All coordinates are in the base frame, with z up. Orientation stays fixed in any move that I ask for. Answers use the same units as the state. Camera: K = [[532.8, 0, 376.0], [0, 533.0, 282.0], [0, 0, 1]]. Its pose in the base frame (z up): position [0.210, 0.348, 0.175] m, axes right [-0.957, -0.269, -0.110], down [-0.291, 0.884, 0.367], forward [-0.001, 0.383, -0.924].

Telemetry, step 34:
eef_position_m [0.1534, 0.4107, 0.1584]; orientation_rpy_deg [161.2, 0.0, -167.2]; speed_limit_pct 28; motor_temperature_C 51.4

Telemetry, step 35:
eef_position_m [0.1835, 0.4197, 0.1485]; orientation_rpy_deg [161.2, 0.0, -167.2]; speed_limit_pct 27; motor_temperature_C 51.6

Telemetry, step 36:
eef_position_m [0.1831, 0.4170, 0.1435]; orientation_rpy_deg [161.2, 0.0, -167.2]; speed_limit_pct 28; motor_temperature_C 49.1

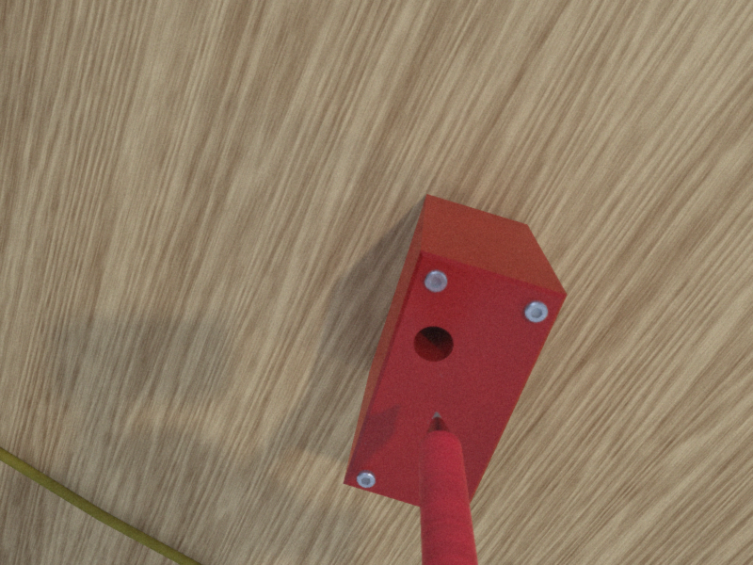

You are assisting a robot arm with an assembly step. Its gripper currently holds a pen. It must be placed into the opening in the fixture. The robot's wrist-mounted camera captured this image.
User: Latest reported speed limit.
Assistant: 28%
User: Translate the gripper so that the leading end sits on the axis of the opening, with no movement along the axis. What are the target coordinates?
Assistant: [0.1863, 0.4099, 0.1435]
